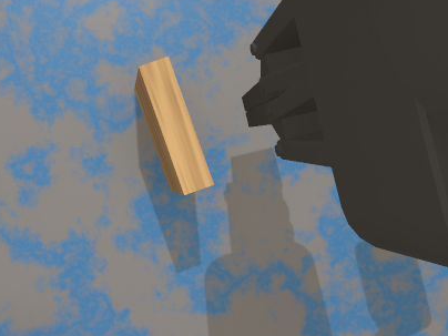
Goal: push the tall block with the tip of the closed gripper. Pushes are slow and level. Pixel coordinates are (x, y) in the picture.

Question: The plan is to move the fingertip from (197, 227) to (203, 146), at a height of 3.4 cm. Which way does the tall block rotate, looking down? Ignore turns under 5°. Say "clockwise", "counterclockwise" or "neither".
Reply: counterclockwise

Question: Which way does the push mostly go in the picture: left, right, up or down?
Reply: up
